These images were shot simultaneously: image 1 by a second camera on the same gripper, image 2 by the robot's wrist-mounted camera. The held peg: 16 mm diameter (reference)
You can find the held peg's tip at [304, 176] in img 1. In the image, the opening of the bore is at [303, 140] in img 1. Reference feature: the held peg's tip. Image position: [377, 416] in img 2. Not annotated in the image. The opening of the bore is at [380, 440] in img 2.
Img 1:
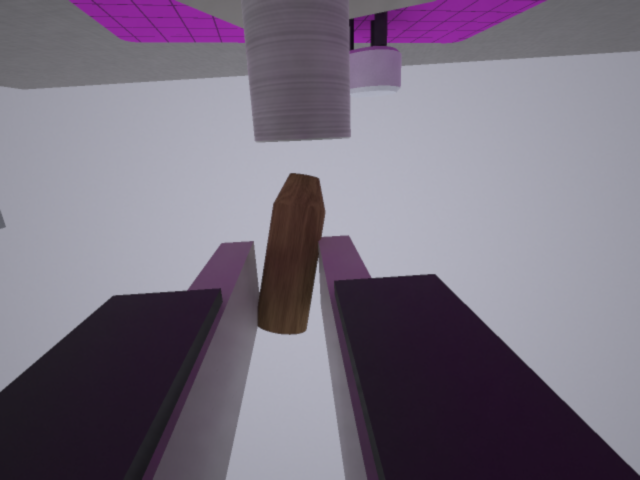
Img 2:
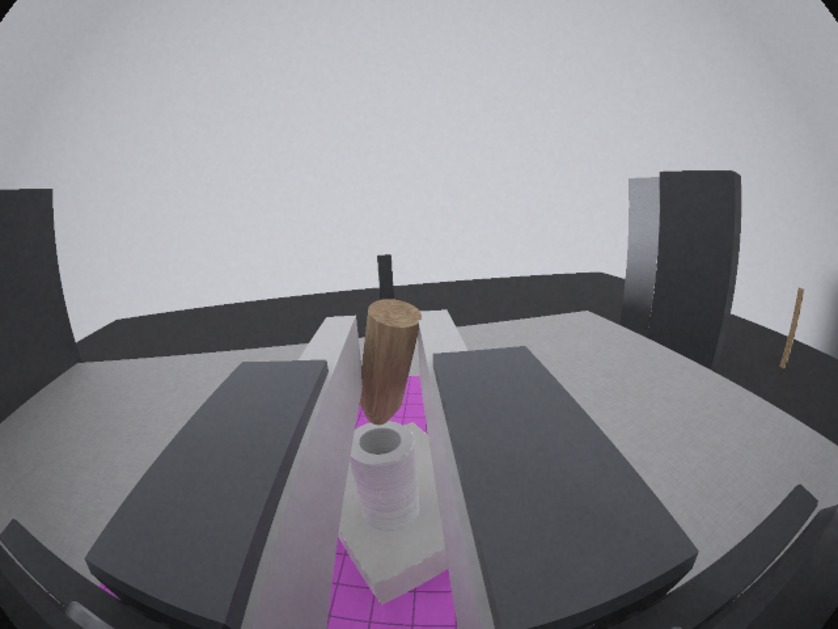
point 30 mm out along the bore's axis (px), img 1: [308, 240]
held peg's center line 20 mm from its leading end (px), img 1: [294, 241]
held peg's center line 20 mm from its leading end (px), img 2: [384, 377]
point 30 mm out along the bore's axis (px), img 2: [371, 373]
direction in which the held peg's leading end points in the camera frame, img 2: [-0.19, 0.85, 0.49]
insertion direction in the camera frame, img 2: [0.04, 0.95, 0.30]
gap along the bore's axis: 10 mm
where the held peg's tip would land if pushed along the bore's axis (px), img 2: [380, 436]
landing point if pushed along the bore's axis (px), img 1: [302, 140]
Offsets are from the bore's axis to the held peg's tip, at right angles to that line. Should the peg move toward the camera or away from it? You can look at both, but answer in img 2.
toward
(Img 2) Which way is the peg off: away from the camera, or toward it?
away
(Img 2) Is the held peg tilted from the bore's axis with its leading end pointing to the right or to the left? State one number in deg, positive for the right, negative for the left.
-11
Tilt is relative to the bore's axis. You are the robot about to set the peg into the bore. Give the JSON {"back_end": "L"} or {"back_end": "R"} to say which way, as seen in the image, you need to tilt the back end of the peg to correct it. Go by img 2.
{"back_end": "L"}
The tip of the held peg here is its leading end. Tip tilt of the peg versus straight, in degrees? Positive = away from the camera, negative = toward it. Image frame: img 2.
+15°
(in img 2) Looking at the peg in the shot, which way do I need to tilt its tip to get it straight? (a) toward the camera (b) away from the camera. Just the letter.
a
